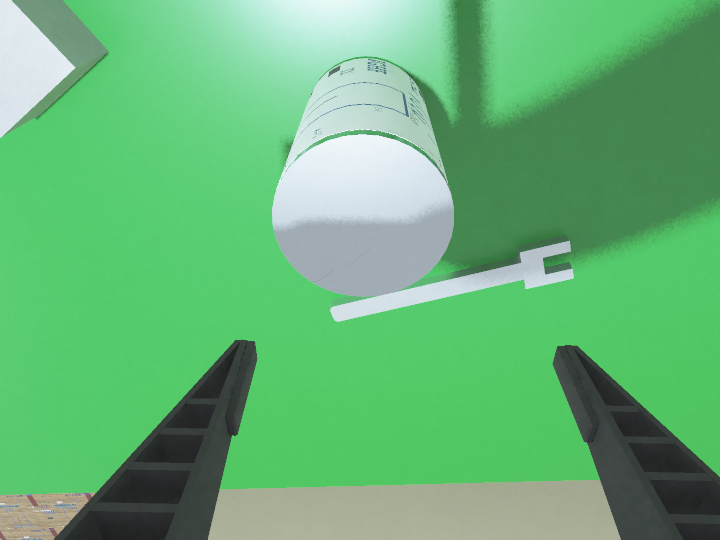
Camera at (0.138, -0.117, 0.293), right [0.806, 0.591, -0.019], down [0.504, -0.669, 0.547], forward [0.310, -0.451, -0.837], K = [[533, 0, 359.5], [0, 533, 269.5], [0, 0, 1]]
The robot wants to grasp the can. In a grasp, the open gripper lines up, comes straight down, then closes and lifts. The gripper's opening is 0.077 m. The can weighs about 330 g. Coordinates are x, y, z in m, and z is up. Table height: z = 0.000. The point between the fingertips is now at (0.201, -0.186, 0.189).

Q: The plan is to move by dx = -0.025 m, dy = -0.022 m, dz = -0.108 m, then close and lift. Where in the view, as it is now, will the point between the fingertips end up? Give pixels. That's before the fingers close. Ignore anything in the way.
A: (314, 186)

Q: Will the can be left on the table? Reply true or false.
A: true
